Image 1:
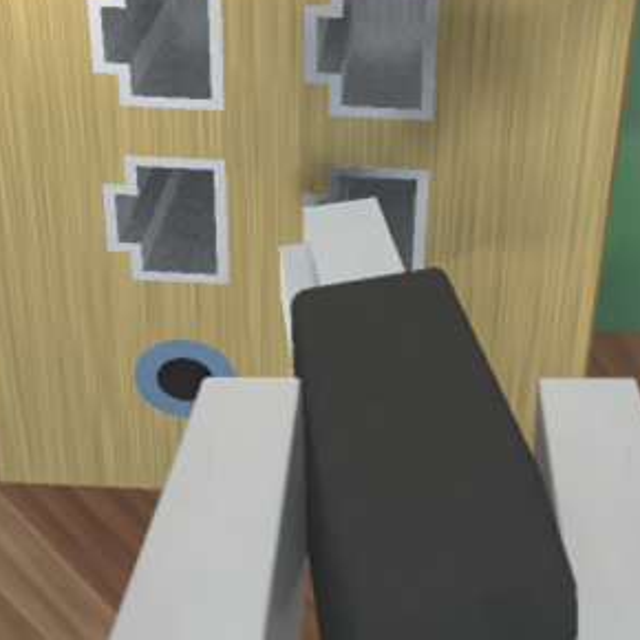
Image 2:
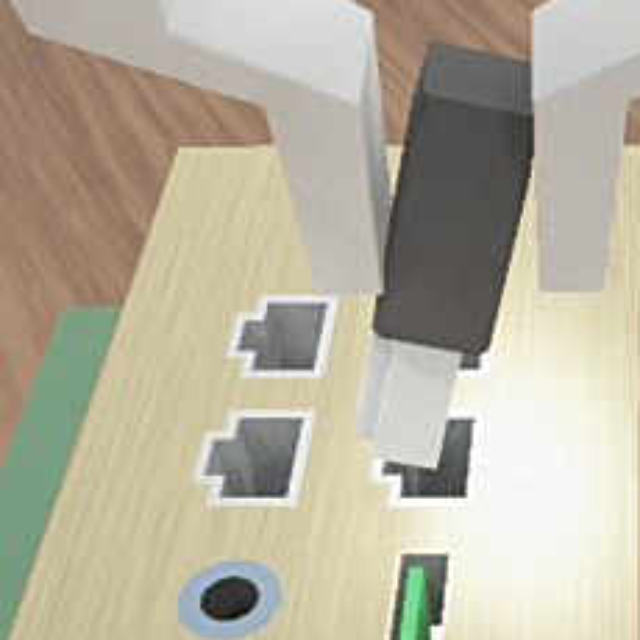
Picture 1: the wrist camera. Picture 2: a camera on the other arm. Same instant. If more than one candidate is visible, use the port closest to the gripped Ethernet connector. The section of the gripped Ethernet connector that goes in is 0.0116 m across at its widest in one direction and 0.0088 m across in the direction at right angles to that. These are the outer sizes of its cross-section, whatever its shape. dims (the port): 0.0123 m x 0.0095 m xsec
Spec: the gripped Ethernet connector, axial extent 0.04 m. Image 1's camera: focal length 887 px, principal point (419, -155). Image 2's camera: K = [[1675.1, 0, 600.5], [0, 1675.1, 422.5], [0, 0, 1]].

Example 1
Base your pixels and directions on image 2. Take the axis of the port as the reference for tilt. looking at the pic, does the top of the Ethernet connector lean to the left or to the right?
right

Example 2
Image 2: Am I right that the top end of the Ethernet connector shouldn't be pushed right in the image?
Yes

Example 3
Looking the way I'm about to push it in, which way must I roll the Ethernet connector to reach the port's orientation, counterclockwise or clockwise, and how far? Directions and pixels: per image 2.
Clockwise, 3°.

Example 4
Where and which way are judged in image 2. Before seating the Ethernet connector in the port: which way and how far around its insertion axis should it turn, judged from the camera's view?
clockwise 3°

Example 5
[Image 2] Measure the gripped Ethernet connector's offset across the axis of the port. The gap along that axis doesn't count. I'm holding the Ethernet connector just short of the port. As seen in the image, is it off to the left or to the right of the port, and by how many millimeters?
To the left, 3.0 mm

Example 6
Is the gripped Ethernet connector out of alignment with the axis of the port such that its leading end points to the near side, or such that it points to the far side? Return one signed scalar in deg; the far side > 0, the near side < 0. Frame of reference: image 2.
-10

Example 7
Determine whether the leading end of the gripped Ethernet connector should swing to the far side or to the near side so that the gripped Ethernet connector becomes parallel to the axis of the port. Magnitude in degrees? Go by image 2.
10 degrees to the far side
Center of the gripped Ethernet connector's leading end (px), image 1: (341, 261)
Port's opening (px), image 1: (376, 230)
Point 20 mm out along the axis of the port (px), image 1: (359, 428)
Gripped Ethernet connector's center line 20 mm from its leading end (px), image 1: (385, 421)
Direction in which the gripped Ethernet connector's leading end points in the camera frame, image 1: [-0.24, -0.10, 0.97]
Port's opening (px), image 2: (437, 457)
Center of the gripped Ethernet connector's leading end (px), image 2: (406, 434)
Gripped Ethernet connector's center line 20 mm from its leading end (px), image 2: (441, 268)
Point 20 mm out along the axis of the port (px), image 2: (421, 315)
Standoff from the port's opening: 3.8 mm
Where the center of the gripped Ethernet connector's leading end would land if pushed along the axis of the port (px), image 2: (410, 459)
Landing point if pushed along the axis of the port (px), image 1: (345, 231)
